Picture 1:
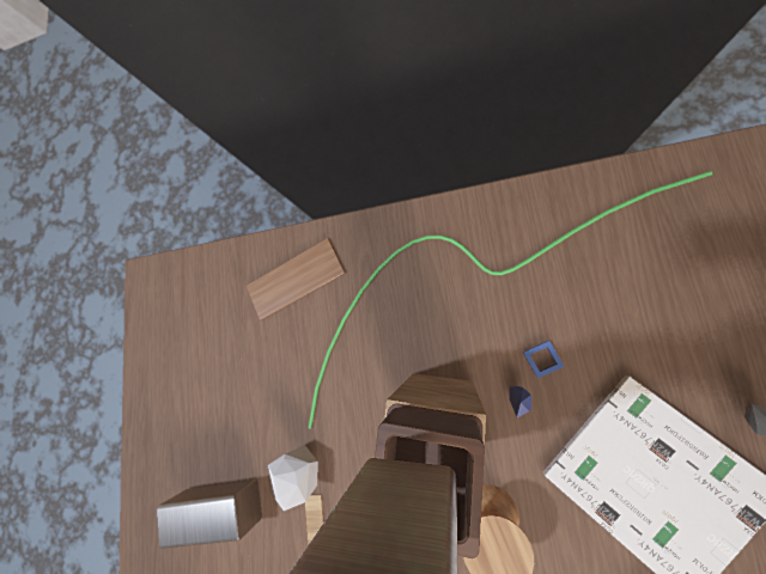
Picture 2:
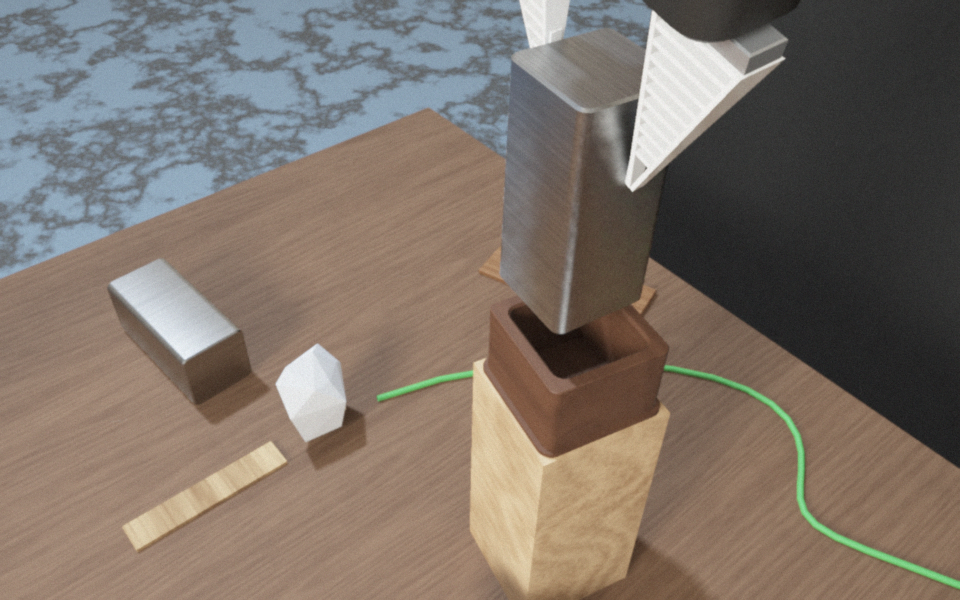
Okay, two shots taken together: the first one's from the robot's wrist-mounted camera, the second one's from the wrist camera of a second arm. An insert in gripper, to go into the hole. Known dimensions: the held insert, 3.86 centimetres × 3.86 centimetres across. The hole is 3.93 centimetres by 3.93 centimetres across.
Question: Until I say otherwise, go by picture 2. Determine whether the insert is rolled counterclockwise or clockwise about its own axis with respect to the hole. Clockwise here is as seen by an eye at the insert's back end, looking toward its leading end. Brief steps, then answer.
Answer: Across its leading end, its midline runs from x=526, y=303 to x=609, y=269
Matched to the hole, that would run from x=524, y=301 to x=612, y=271
So it's rolled about 5° counterclockwise
=> Counterclockwise

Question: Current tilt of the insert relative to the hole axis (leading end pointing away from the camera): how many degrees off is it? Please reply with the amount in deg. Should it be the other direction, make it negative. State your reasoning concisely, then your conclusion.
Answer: If it were straight, the insert would be seen about 48° from end-on
It's seen about 48° from end-on
Its back end leans 48 - 48 = 0°
=> 0

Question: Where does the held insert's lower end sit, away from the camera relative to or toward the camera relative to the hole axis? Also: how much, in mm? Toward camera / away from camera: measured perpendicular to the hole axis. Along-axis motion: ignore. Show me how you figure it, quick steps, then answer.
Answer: Picture 2: leading end at x=569, y=286, hole at x=578, y=326
Picture 1: leading end at x=408, y=510, hole at x=425, y=487
Let g be the gap along the axis, d the offset away from picture 2's camera, and s the offset to the right in picture 2
s ≈ -5.1 mm
In picture 2 it looks 14.0 mm out along the axis: 0.71 g + 0.7 d + 0.01 s = 14.0
In picture 1 it looks -4.8 mm across the axis (right is positive): -0.87 d + 0.5 s = -4.8
Solving: g = 17.2 mm, d = 2.6 mm
=> Away, 2.6 mm
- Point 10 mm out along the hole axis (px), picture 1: x=423, y=498
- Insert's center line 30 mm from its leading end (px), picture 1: x=396, y=561
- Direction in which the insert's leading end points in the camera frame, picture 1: [0.22, 0.15, 0.96]
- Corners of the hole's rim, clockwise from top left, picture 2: x=506, y=309, x=594, y=279, x=652, y=344, x=559, y=380
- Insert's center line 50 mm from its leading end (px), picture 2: x=584, y=170
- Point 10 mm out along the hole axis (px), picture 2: x=580, y=307
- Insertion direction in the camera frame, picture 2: [-0.02, 0.73, 0.69]
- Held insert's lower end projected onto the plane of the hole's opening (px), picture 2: x=565, y=320
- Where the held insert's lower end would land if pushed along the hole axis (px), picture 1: x=414, y=490

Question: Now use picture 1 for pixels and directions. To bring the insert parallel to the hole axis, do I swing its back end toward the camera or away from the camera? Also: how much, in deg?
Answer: 0°
